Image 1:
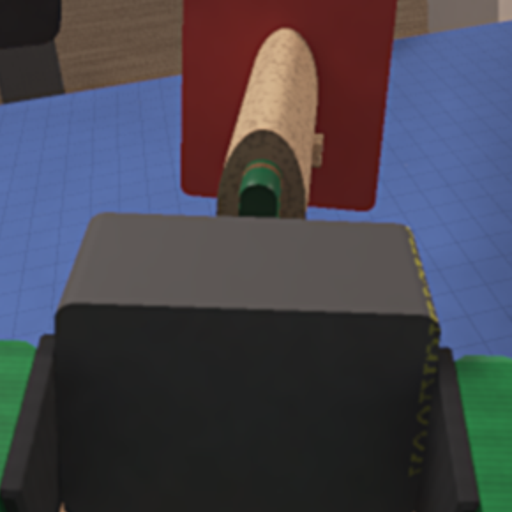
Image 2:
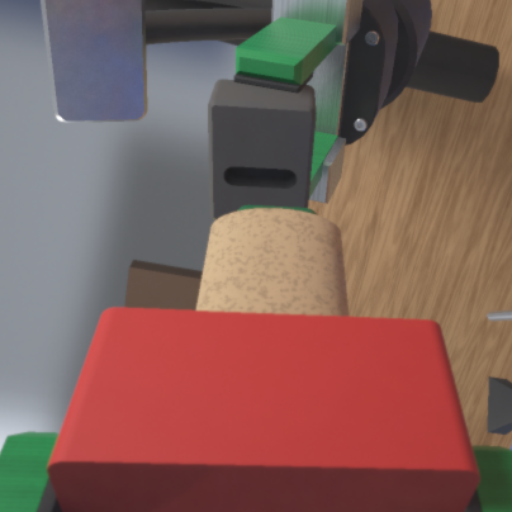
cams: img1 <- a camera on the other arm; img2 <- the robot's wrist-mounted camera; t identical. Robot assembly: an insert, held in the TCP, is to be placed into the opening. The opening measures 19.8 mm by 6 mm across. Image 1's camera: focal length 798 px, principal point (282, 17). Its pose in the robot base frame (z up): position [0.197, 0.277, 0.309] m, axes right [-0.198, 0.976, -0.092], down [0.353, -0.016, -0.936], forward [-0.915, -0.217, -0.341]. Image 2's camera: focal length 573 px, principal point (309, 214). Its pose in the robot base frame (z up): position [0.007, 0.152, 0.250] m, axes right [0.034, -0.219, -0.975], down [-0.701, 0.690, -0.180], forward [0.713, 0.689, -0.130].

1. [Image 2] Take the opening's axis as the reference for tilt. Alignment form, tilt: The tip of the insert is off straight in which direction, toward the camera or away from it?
The tip is off straight by 5.5° toward the camera.
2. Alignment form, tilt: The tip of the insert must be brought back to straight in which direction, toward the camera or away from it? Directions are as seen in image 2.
The tip must be brought back 5.5° away from the camera.
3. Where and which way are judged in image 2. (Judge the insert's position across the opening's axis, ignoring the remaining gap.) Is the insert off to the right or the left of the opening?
It's off to the right.
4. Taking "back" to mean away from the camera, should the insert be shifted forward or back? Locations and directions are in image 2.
back
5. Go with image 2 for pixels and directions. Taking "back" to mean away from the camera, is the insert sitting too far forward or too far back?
too far forward
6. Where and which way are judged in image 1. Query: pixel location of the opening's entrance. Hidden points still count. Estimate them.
(272, 314)
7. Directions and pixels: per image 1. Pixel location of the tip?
(256, 240)
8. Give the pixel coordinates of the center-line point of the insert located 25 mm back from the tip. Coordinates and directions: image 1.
(272, 156)
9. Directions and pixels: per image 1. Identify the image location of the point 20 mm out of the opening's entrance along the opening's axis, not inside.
(271, 217)
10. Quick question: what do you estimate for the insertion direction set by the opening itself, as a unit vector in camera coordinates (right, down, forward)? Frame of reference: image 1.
[0.02, 0.33, -0.94]
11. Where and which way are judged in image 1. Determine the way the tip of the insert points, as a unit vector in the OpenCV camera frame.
[-0.08, 0.32, -0.94]
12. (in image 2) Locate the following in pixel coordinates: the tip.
(277, 215)
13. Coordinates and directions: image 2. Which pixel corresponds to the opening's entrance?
(260, 177)
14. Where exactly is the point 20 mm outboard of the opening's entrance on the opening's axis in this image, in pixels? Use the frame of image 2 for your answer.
(256, 217)
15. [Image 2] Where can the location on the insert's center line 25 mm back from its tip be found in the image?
(274, 291)
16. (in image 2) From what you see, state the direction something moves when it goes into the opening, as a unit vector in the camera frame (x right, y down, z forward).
[-0.02, -0.54, 0.84]
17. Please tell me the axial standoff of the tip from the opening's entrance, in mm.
21.6
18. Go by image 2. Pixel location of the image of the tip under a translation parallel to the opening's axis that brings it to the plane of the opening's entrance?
(279, 172)
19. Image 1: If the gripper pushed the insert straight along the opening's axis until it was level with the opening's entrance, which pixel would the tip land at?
(253, 348)
